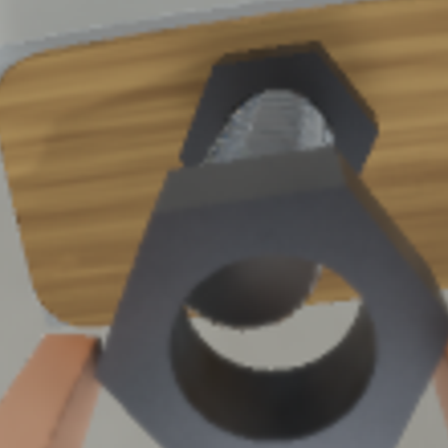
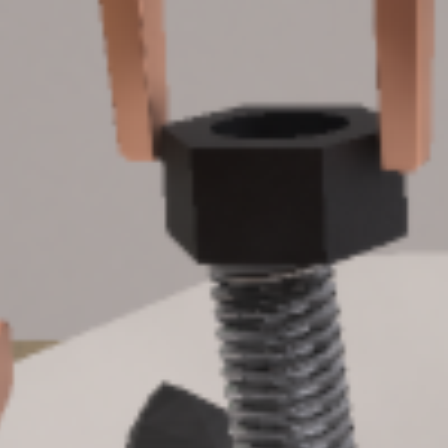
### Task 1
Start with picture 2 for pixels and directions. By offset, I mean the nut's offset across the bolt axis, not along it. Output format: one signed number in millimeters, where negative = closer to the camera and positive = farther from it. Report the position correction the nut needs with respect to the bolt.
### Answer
4
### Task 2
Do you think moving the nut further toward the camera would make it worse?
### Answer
Yes
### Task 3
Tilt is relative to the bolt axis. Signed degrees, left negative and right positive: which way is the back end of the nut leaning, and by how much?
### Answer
+4°
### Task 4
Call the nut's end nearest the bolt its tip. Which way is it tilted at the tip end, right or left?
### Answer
left
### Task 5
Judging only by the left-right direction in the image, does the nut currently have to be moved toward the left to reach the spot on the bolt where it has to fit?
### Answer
Yes
